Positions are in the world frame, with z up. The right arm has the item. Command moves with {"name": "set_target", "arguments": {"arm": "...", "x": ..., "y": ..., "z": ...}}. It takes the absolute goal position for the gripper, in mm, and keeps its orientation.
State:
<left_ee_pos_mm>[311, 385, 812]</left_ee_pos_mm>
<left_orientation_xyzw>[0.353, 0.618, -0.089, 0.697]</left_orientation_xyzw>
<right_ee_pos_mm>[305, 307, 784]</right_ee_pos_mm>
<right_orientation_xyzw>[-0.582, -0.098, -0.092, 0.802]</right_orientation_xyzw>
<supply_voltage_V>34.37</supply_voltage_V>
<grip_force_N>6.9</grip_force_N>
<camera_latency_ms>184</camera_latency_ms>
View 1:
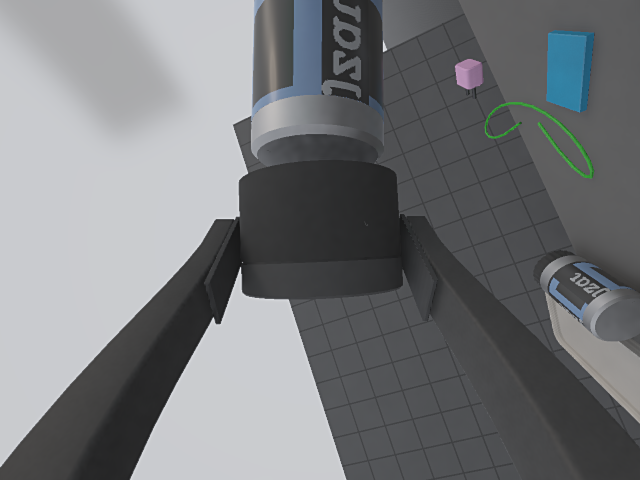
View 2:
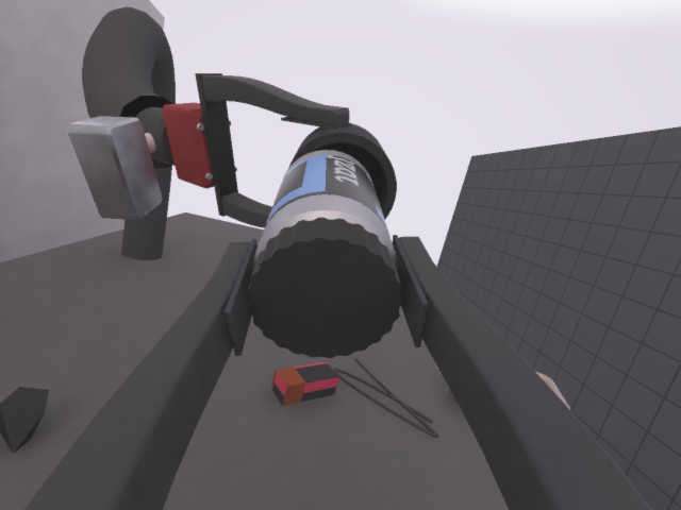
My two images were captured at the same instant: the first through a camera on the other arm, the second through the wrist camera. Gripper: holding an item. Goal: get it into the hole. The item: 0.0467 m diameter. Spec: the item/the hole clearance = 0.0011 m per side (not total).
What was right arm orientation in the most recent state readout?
[-0.582, -0.098, -0.092, 0.802]
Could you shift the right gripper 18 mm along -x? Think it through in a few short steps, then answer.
Now at [305, 307, 784]
Move by [-18, 0, 0]
x: 305 - 18 = 287
y: 307 + 0 = 307
z: 784 + 0 = 784
=> {"name": "set_target", "arguments": {"arm": "right", "x": 287, "y": 307, "z": 784}}
